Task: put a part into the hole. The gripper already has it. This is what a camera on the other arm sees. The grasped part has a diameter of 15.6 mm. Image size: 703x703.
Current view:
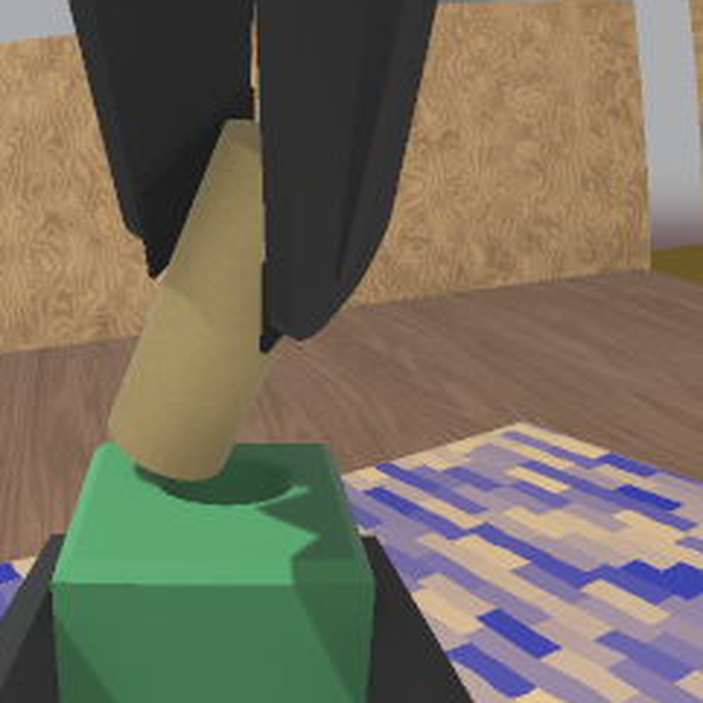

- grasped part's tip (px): x=167, y=439
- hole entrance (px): x=225, y=476
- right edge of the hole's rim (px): x=292, y=476
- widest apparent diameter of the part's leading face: 124 px
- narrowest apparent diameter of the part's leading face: 67 px
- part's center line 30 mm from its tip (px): x=256, y=231
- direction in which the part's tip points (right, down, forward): [-0.35, 0.83, 0.43]
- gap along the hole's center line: 3.5 mm
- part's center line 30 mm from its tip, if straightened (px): x=164, y=200
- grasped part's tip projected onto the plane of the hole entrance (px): x=167, y=465
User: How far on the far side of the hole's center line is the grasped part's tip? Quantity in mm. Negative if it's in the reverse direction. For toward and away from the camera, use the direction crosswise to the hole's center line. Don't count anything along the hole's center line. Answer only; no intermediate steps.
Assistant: 4.0
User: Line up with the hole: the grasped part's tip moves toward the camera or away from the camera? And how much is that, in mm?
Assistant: toward, 4.0 mm
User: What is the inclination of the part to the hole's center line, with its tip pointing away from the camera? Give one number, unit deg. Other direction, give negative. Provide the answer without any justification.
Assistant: 15
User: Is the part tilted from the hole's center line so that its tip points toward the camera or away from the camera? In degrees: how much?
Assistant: away, 15°
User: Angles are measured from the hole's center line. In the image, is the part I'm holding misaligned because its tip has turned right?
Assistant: No
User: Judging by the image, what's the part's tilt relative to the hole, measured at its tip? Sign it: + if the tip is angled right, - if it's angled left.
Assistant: -21°
